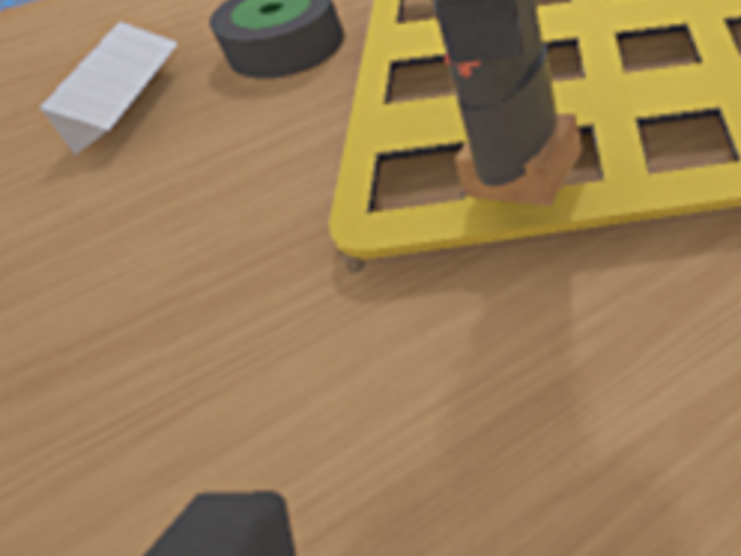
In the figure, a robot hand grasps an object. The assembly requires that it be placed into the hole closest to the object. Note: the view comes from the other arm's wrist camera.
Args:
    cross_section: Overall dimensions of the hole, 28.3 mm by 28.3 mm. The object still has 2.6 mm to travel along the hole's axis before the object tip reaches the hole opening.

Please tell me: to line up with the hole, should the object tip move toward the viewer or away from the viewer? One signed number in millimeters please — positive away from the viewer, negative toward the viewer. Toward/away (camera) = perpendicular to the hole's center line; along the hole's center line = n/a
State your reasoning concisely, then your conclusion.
Tip at [525, 175], hole at [553, 156]
Gap along the axis ≈ 2.6 mm
Pushed straight in, it lands at [527, 181]
Its miss has a component of 20.0 px toward the viewer
Scale that way ≈ 2.03 px/mm
Offset = 20.0 / 2.03 = 9.9 mm
Answer: +9.9
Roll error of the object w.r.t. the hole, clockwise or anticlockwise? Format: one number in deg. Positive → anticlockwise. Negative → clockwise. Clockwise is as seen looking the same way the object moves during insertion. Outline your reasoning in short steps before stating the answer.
Across its tip, its midline runs from [487, 171] to [565, 179]
Matched to the hole, that would run from [483, 182] to [568, 169]
So it's rolled about 23° clockwise
Answer: -23
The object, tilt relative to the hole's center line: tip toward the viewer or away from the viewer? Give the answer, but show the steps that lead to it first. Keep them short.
If it were straight, the object would be seen about 50° from end-on
It's seen about 55° from end-on
Its upper end leans 55 - 50 = 5° away from the viewer, so its tip points toward the viewer
Answer: Toward
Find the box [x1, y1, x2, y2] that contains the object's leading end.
[469, 148, 579, 206]
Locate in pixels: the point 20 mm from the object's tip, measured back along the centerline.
[513, 120]
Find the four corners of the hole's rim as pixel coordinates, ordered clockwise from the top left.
[508, 135], [592, 124], [602, 179], [511, 192]
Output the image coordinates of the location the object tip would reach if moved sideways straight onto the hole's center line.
[552, 150]
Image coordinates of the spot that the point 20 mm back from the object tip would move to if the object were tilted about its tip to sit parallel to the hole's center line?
[515, 124]
